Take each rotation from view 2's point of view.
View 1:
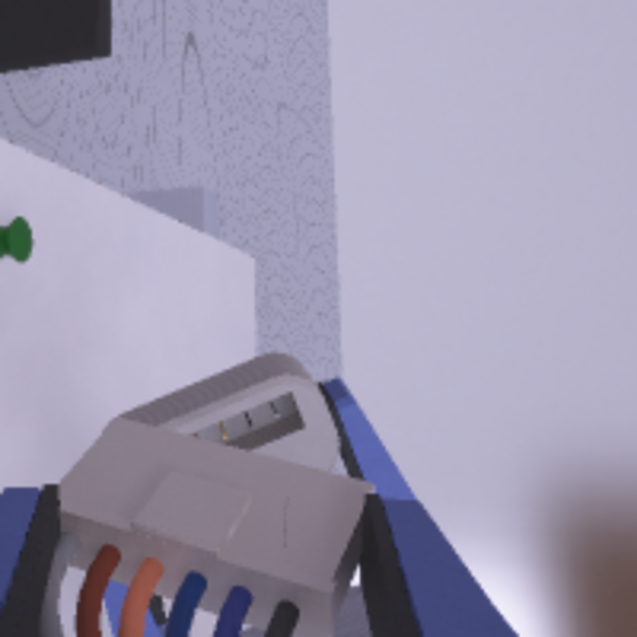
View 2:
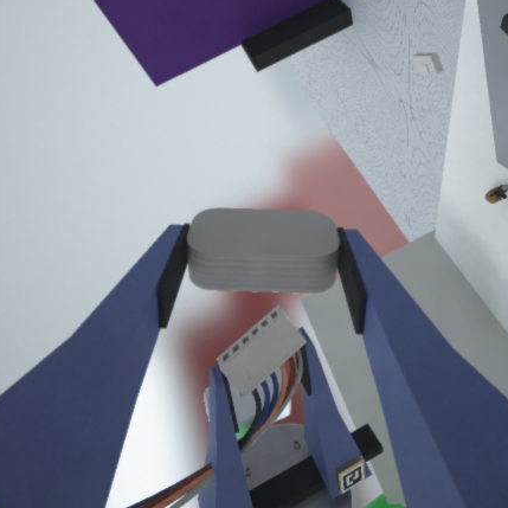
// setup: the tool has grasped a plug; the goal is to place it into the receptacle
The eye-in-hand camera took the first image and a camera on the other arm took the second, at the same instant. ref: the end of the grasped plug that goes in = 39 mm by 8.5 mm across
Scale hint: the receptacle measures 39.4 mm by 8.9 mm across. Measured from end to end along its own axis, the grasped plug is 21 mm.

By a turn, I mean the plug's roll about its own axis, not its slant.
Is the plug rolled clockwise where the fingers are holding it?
yes
